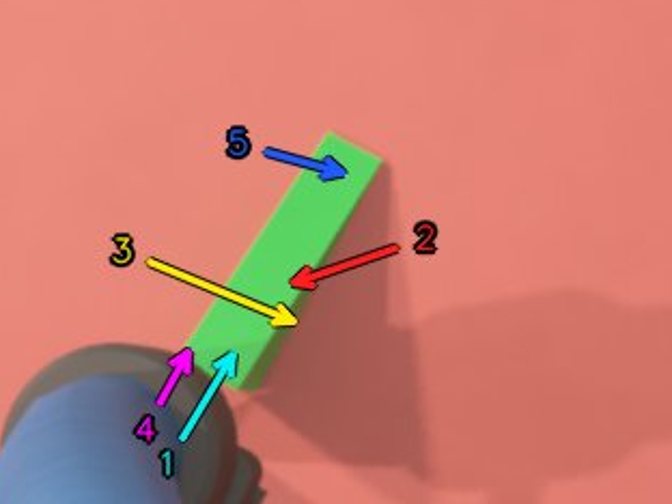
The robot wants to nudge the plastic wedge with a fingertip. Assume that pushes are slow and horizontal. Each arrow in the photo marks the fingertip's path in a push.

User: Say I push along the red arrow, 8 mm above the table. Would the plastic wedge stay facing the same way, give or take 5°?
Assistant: No
